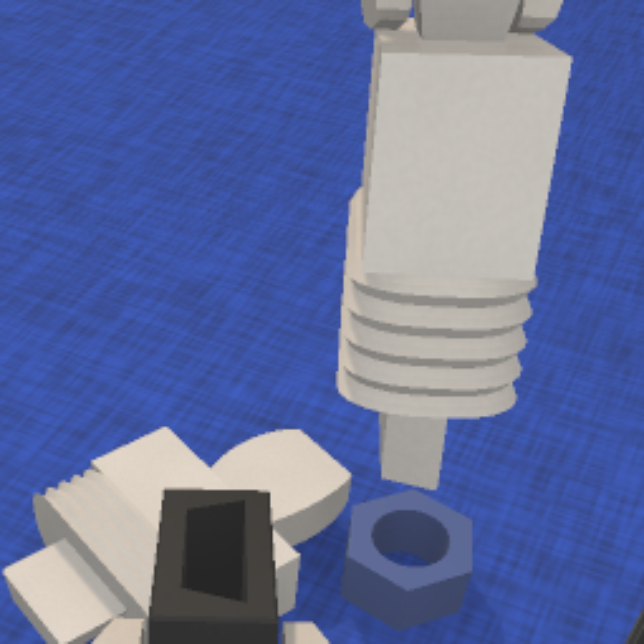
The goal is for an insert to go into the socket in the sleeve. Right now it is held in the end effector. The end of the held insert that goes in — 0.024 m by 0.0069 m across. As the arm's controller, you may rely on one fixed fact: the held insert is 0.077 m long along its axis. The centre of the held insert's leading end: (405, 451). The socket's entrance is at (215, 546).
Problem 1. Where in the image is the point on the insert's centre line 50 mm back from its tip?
(457, 27)
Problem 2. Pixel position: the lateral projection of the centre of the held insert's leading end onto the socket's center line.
(215, 527)
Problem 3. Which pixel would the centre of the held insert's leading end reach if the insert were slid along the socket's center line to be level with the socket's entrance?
(403, 468)
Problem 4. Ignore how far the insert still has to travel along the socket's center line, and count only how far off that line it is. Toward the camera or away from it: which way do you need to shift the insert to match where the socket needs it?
Toward
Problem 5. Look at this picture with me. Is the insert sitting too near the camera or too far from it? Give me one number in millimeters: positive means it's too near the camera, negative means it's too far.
-25.3 mm
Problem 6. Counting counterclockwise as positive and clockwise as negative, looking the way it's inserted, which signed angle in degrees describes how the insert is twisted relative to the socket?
-6.0°
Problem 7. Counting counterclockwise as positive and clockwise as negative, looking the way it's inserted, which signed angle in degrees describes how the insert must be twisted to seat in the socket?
6.0°
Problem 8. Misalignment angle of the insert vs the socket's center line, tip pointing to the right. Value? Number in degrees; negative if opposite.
+0.2
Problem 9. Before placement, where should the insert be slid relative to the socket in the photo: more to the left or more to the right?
It should be slid more to the left.
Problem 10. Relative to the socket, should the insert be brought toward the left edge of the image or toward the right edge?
It should be brought toward the left edge.
